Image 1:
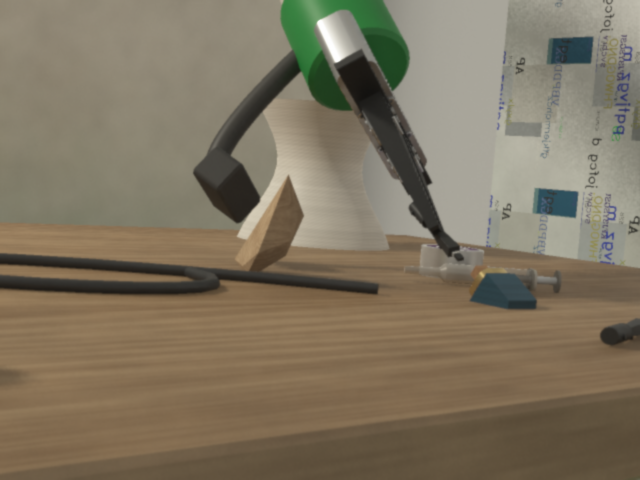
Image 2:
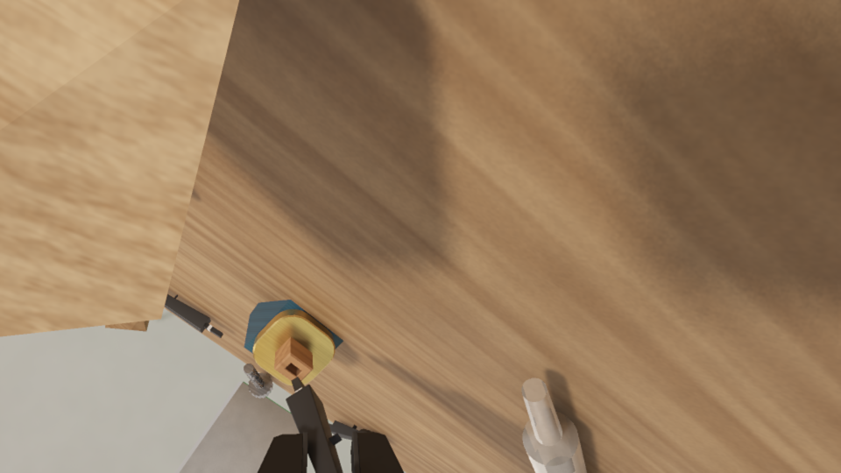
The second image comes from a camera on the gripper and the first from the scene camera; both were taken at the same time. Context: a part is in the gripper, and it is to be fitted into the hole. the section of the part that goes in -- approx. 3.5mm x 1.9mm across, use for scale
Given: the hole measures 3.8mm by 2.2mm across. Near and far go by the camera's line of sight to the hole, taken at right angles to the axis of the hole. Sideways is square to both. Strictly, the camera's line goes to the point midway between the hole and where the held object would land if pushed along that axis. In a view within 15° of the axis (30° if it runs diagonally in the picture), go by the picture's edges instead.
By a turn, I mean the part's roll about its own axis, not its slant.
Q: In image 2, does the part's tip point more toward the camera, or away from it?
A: Away
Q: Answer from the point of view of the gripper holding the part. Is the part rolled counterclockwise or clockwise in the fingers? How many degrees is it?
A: Counterclockwise, 32°
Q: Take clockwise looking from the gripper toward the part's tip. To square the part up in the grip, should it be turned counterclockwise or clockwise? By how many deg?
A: Clockwise, 32°
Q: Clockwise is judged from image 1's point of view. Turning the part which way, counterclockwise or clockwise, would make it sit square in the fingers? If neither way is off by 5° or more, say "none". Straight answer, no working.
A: Counterclockwise
